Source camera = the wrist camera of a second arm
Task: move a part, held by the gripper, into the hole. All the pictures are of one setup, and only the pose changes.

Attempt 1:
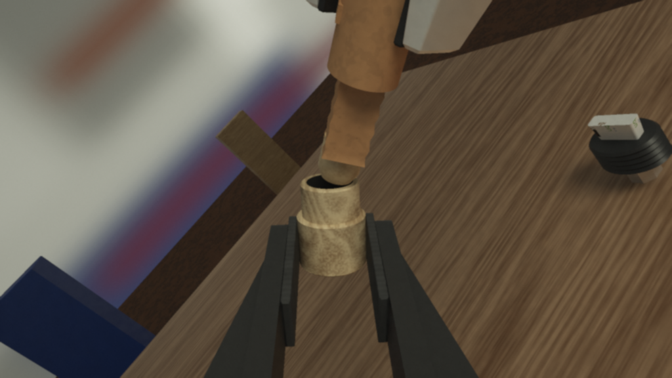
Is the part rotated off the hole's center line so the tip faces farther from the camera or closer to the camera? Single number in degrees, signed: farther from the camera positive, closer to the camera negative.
11

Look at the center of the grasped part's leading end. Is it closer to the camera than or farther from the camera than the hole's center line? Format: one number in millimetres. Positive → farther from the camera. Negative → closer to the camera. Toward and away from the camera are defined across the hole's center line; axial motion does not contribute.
-1
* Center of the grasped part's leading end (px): (336, 176)
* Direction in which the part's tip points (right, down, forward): [-0.22, 0.84, 0.50]

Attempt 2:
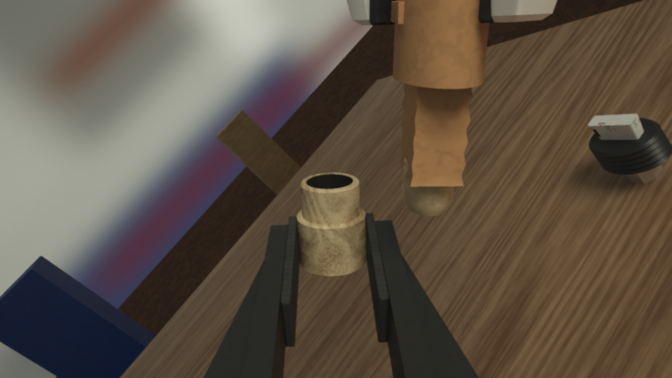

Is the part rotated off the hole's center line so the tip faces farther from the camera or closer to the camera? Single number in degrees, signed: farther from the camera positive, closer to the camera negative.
2

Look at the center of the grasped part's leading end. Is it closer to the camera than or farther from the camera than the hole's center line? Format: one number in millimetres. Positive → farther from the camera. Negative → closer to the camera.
-21
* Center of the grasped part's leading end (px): (426, 208)
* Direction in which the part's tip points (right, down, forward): [0.00, 0.93, 0.36]

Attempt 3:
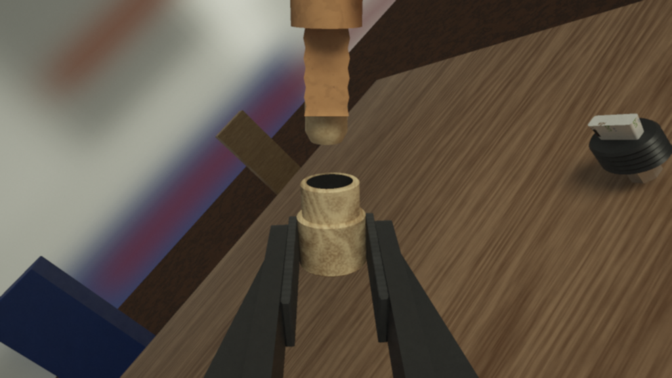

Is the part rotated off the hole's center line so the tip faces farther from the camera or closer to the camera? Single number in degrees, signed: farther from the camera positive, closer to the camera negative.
2

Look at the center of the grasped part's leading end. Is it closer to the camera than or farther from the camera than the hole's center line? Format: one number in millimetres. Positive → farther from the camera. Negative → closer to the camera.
2
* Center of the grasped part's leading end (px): (326, 140)
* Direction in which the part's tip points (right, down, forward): [-0.01, 0.93, 0.36]

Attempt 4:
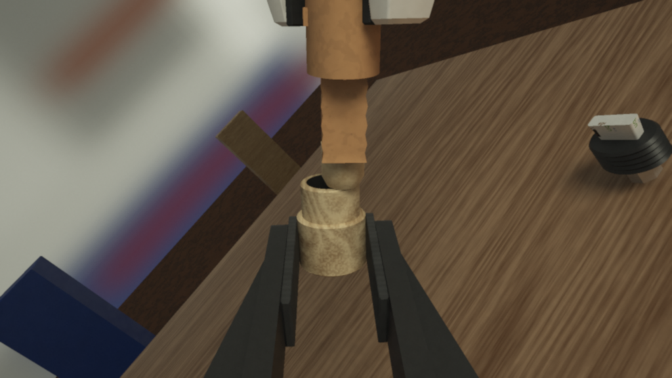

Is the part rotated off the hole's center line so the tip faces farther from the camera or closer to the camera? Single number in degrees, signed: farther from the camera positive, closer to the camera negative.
2

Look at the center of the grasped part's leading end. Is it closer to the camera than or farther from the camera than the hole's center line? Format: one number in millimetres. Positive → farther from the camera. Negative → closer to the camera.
-4
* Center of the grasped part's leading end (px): (342, 183)
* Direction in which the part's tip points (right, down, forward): [0.00, 0.93, 0.36]

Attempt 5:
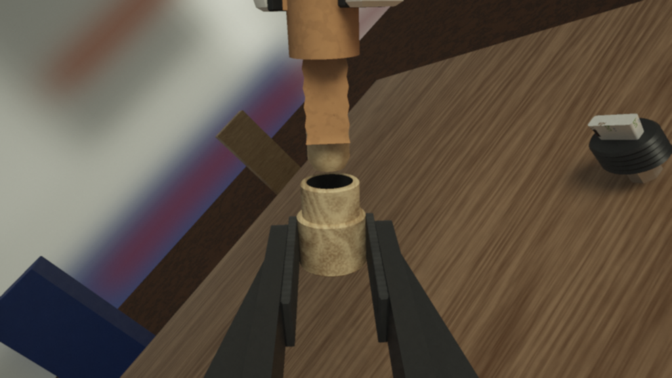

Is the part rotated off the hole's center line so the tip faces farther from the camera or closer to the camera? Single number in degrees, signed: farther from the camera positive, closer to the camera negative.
0

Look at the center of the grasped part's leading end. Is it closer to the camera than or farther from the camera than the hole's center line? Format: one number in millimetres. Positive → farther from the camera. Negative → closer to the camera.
0
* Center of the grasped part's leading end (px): (329, 167)
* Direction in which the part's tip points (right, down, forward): [0.04, 0.94, 0.34]
